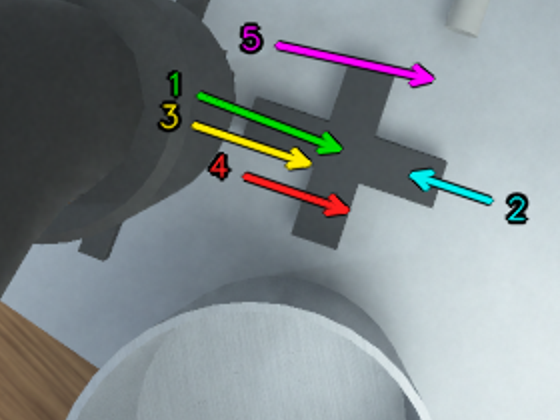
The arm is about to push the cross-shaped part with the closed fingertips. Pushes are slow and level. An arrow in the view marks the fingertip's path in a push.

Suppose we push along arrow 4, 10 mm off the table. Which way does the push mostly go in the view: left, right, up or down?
right

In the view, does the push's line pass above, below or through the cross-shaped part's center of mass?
Below it

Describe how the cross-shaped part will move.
It slides, and turns counterclockwise by about 25° (seen from above).
